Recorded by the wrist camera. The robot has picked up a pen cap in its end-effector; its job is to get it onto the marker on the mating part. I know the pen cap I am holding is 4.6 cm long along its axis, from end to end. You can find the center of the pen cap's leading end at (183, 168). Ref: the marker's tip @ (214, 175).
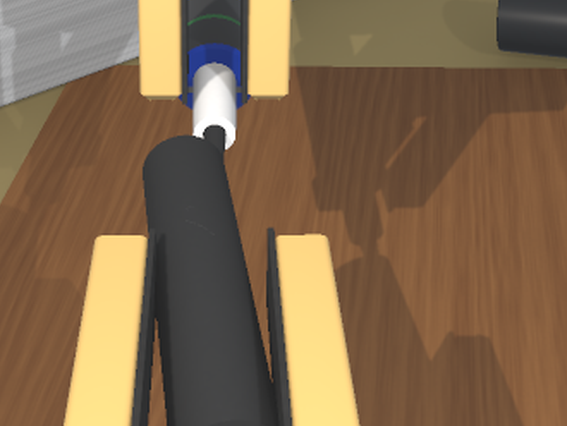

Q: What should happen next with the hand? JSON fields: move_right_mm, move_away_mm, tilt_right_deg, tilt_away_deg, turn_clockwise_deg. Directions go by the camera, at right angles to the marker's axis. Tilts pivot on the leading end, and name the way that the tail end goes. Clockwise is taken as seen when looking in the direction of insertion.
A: {"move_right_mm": 4.3, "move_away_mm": 1.5, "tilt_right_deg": -7, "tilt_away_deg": -1, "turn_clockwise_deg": 0}
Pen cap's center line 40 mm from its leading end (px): (221, 409)
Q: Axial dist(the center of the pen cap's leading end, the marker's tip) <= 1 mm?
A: Yes
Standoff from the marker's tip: 0.8 mm
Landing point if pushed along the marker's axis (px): (183, 165)
